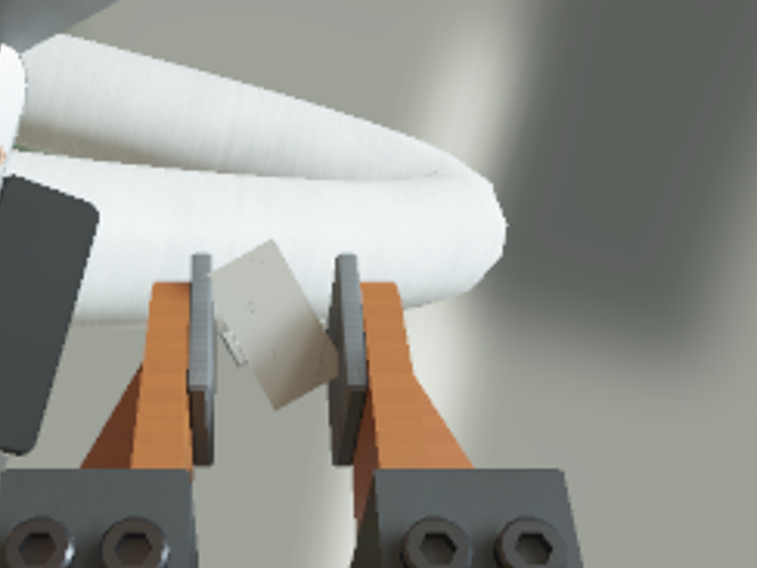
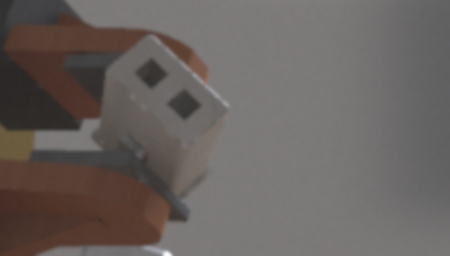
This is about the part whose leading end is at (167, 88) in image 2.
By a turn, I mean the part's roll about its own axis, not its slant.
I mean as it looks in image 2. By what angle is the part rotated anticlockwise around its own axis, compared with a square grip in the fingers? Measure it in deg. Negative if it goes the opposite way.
-29
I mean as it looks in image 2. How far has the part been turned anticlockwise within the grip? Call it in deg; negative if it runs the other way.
-29
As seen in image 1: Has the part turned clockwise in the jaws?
no
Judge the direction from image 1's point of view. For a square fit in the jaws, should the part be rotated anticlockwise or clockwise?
clockwise
